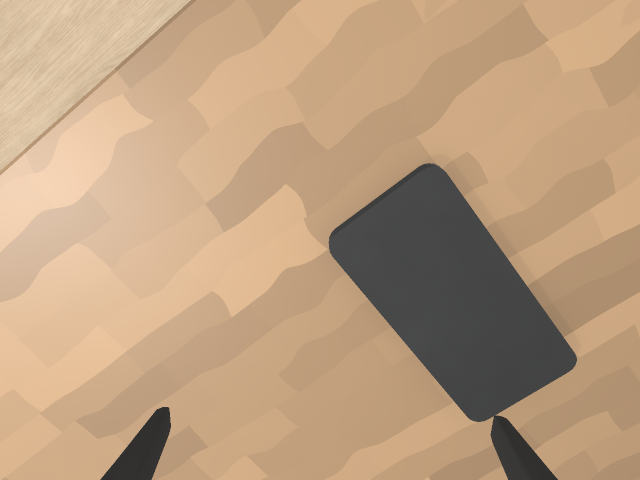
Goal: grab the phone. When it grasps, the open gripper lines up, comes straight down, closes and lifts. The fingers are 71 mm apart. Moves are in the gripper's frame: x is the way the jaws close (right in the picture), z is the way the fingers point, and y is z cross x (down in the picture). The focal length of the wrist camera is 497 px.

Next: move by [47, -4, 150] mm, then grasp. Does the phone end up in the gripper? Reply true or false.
false

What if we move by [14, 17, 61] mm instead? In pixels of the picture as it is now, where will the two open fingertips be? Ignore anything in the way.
[264, 338] and [468, 344]

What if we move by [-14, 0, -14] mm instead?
[76, 462] and [441, 471]

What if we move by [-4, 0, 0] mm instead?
[150, 416] and [472, 425]

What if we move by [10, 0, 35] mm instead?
[240, 335] and [487, 342]

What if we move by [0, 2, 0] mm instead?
[171, 426] and [490, 434]
